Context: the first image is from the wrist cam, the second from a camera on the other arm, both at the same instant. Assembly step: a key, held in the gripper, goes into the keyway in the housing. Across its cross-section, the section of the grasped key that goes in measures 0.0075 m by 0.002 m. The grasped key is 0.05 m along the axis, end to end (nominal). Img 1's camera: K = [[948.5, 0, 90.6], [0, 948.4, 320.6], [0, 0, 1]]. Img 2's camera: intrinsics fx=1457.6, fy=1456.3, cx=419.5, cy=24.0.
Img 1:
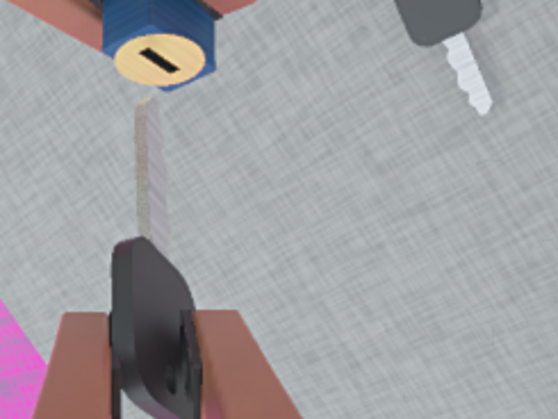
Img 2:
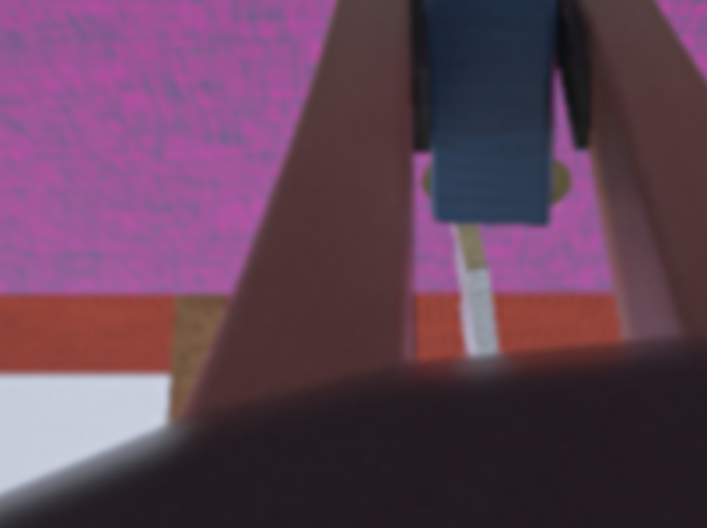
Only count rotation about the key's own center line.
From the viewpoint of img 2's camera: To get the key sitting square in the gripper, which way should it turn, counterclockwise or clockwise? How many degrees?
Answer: 26 degrees counterclockwise
